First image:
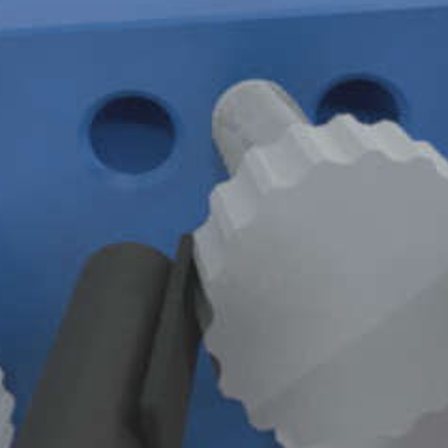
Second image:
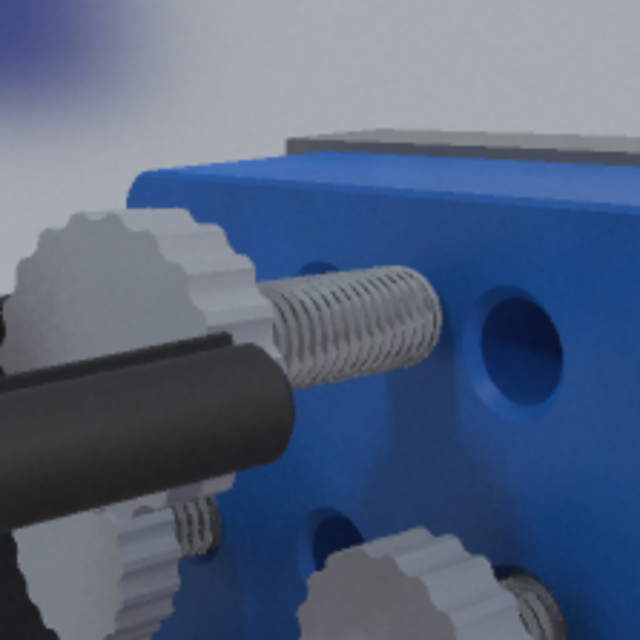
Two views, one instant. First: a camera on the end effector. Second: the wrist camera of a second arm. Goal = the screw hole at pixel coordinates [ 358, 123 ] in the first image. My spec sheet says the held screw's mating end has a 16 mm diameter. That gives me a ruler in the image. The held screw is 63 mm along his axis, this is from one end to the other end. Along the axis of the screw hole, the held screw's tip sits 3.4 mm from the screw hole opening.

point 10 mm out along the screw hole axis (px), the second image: (462, 365)
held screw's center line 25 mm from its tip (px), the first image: (285, 174)
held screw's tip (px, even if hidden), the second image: (402, 315)
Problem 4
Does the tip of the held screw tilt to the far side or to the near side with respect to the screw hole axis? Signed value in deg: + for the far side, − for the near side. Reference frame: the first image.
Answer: +3
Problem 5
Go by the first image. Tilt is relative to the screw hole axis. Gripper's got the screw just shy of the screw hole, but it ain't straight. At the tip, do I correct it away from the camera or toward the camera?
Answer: Toward
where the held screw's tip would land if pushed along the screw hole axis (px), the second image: (418, 312)
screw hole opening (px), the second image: (511, 353)
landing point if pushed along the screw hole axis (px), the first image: (253, 111)
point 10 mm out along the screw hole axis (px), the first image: (365, 147)
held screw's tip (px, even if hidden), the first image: (253, 119)
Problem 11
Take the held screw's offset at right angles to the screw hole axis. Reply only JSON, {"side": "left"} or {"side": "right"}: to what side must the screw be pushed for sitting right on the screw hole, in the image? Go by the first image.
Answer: {"side": "right"}
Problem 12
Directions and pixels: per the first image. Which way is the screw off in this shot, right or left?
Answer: It's off to the left.
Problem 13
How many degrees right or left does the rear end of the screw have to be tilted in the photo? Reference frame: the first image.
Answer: 12° left.
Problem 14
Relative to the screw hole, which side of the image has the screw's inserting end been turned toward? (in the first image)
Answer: Left
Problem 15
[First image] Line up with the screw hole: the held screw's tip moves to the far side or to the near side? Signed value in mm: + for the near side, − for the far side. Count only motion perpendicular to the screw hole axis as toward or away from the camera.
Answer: -5.8
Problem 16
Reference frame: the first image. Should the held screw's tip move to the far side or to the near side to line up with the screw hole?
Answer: far side
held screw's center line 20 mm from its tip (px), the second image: (320, 329)
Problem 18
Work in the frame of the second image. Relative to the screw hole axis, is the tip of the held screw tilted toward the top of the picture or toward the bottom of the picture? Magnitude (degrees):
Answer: 1° down
